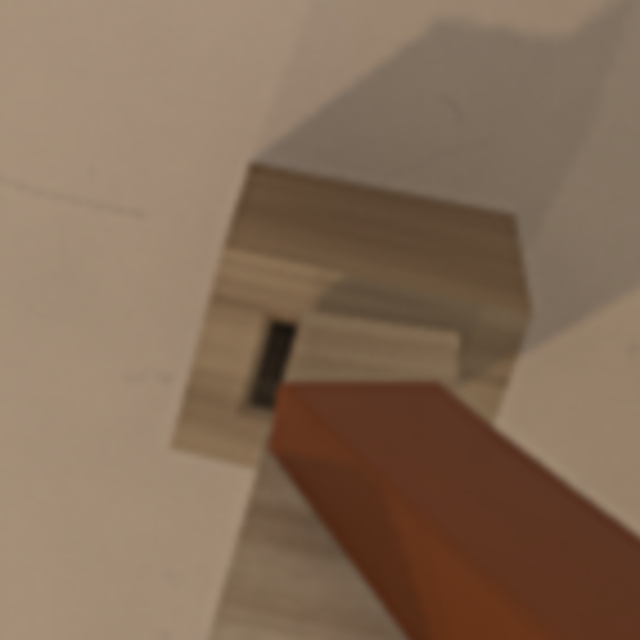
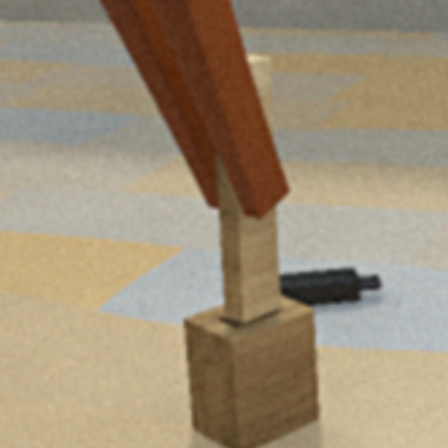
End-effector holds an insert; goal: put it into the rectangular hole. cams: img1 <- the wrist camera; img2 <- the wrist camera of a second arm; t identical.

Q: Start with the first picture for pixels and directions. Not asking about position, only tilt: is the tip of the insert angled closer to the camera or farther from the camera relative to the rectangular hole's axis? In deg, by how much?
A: closer, 1°

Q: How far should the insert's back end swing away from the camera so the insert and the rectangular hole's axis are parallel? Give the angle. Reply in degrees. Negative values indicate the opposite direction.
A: -1

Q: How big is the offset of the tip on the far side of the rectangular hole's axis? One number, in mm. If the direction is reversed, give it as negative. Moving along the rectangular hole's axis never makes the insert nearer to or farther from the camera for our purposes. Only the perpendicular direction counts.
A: -3.3

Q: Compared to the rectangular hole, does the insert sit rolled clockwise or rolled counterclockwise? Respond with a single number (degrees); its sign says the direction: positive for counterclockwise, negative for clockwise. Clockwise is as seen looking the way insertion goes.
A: +6

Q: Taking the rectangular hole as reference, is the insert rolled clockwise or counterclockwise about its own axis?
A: counterclockwise
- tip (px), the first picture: (373, 358)
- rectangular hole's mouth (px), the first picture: (341, 385)
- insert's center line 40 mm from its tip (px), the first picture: (333, 579)
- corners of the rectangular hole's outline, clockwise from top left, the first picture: (271, 321), (441, 360), (411, 448), (247, 408)
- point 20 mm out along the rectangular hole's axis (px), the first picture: (332, 480)
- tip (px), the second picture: (252, 312)
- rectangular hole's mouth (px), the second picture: (249, 313)
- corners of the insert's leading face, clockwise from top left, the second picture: (224, 316), (261, 302), (280, 307), (243, 322)
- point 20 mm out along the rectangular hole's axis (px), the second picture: (243, 235)
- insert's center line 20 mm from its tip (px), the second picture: (248, 231)
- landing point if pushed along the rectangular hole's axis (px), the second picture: (253, 319)
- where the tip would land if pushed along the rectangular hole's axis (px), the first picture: (373, 350)
